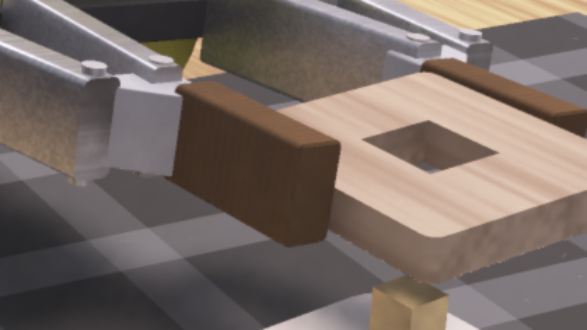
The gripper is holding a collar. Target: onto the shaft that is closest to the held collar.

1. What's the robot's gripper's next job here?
It's lined up and straight, so slide it straight on.
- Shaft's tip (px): (410, 291)
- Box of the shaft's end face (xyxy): [372, 273, 449, 309]
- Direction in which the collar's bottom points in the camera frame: [0.01, 0.95, 0.32]
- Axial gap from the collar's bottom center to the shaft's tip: 20 mm
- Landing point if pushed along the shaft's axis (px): (415, 288)
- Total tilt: 0°
